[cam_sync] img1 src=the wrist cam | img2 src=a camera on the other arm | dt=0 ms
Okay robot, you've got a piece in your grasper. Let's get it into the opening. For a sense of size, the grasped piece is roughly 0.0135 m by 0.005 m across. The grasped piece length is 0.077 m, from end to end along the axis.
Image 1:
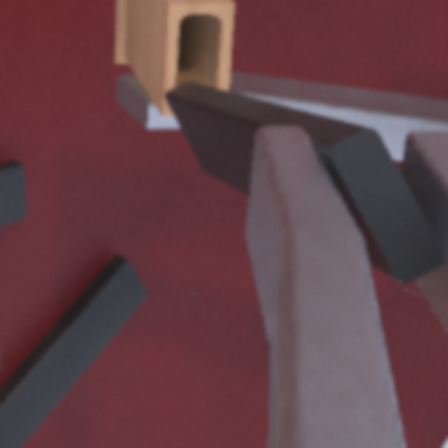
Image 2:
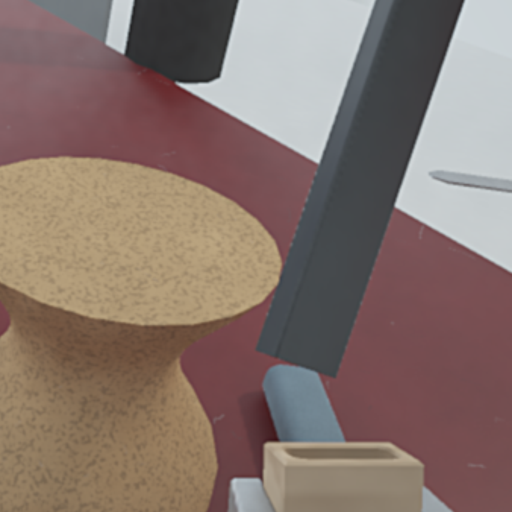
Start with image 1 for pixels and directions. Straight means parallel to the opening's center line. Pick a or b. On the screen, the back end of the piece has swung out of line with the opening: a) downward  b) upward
b
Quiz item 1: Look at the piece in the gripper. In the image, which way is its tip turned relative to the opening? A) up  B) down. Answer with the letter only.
B
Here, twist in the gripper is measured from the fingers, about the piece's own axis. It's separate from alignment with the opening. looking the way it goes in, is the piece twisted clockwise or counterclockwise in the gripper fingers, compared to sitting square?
counterclockwise
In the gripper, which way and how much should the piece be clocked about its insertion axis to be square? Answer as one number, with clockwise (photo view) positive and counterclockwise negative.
28.4°
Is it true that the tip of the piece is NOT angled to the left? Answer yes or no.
yes
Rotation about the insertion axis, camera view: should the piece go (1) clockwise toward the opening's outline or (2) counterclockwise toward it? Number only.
1
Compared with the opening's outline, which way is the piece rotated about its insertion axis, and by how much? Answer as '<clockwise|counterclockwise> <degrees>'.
counterclockwise 27.2
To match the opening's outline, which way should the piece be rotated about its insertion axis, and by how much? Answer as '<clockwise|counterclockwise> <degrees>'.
clockwise 27.2
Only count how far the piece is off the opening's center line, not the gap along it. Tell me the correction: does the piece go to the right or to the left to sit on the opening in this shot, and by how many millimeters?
To the right, 3.6 millimeters
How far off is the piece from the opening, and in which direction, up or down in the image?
5.7 mm down
